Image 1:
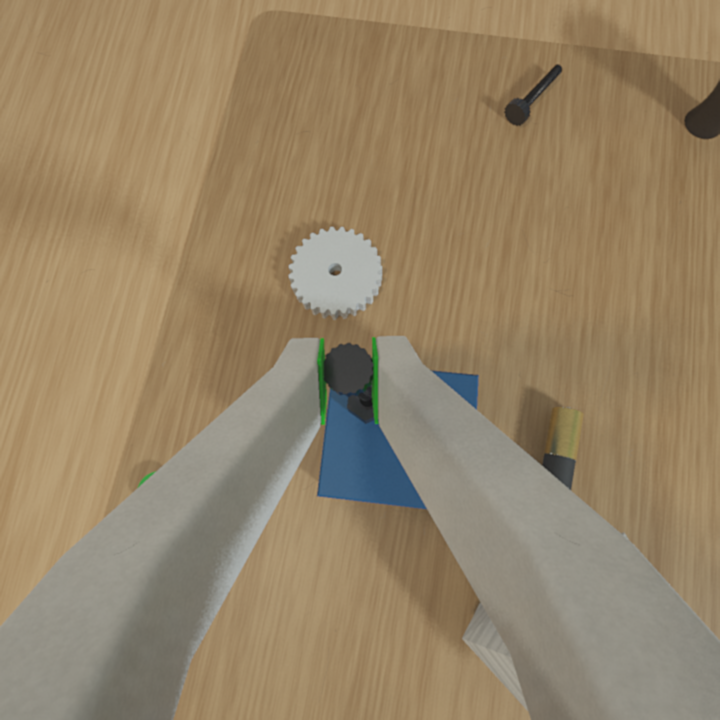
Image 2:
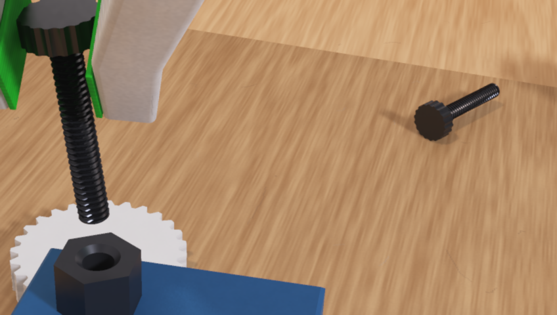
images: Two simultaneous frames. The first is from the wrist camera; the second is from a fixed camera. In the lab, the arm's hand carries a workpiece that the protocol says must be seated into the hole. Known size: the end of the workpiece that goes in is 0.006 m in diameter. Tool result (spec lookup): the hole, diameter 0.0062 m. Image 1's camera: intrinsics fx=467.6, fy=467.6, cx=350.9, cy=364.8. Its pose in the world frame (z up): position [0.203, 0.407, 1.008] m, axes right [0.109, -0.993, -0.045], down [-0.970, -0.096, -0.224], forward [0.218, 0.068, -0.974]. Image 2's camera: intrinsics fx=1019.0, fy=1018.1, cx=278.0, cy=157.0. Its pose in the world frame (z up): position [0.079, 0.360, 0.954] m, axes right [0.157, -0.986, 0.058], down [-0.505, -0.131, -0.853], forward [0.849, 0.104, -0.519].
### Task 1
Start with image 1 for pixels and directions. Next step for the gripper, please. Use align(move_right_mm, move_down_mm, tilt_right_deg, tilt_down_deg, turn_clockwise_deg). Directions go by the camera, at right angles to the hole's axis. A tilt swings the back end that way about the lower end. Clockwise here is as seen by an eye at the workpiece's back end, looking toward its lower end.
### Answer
align(0.5, 0.5, 6, 0, 0)
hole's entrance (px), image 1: (367, 398)
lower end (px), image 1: (365, 393)
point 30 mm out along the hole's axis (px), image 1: (366, 383)
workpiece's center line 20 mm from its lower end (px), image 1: (358, 382)
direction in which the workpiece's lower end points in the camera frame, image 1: [0.15, 0.22, 0.96]
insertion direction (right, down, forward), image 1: [0.05, 0.22, 0.97]
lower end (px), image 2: (94, 216)
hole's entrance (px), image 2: (98, 257)
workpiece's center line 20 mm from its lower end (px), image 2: (78, 123)
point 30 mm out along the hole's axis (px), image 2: (92, 121)
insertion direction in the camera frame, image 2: [-0.06, 0.85, 0.52]
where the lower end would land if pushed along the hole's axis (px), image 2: (96, 255)
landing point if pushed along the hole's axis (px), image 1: (366, 397)
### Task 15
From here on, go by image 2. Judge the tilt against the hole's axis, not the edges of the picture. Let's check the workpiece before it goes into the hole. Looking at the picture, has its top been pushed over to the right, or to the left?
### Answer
Left
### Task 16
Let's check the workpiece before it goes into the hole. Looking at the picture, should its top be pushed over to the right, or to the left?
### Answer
Right
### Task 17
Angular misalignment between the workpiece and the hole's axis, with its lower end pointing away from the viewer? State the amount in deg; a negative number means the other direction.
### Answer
-1
